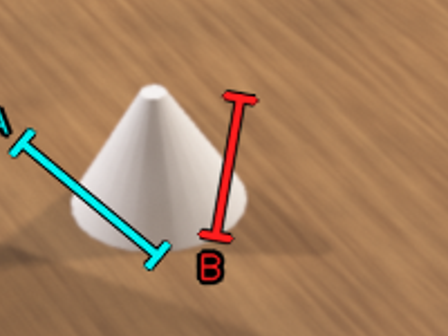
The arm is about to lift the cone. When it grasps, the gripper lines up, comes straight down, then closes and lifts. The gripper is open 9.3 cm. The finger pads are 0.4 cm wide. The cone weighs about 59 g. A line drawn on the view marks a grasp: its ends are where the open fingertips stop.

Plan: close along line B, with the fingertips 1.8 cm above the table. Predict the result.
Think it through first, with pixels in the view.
Open fingertips: (215, 236) and (240, 98)
Way in: clear.
Between the pads: nothing. They close 0.3 cm to the side of it.
Answer: The fingers miss it, and close on air.
